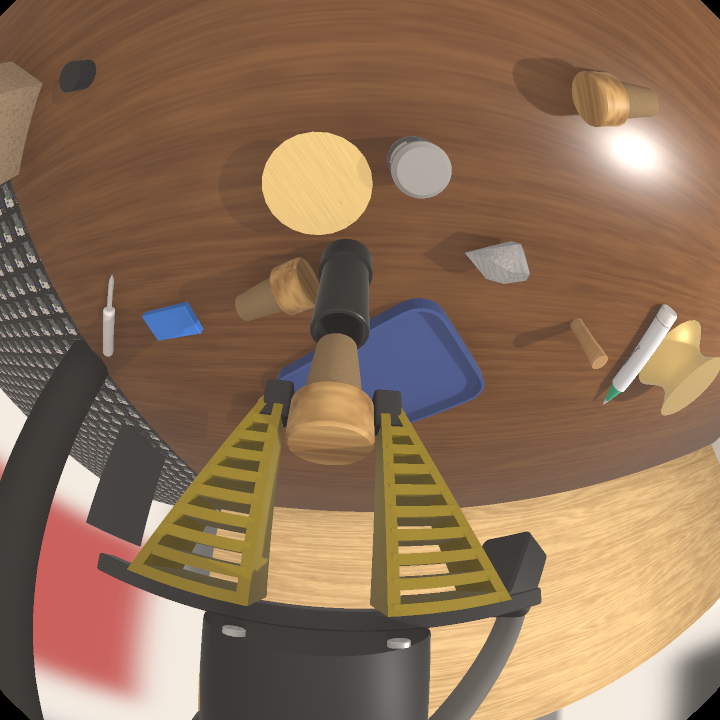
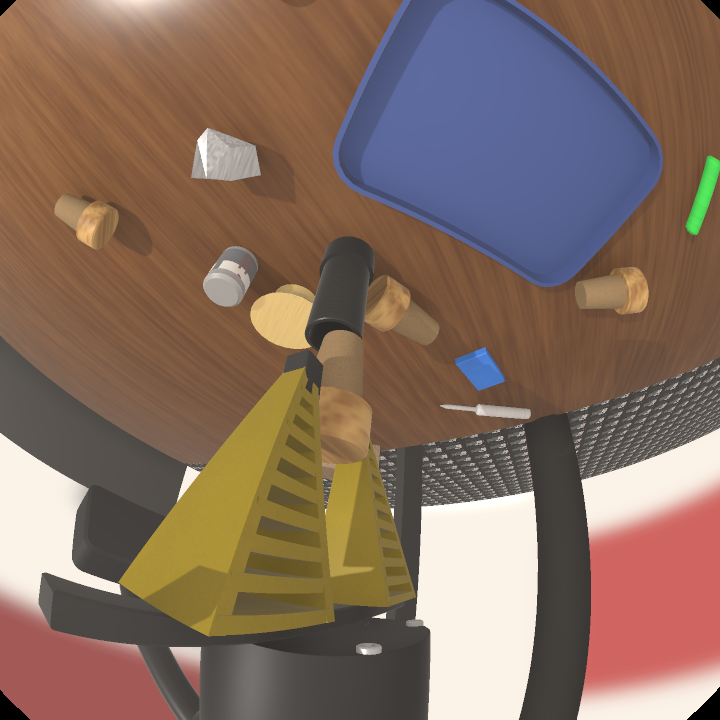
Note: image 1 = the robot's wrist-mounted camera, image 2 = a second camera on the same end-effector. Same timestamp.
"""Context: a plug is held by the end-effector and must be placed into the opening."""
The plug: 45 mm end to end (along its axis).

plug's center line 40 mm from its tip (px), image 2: [326, 436]
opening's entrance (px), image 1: [339, 332]
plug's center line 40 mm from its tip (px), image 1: [330, 434]
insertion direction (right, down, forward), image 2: [0.09, -0.77, 0.63]
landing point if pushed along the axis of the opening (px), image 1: [337, 341]
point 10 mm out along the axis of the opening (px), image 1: [337, 350]
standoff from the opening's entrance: 3.9 mm
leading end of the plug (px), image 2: [343, 344]
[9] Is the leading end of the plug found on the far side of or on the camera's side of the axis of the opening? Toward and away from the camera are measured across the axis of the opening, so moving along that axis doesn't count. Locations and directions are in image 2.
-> camera's side
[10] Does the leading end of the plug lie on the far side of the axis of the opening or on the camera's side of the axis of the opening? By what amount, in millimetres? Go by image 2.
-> camera's side, 2.5 mm
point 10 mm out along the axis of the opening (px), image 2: [329, 357]
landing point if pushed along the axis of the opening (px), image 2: [344, 336]
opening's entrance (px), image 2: [333, 338]
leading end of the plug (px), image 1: [336, 348]
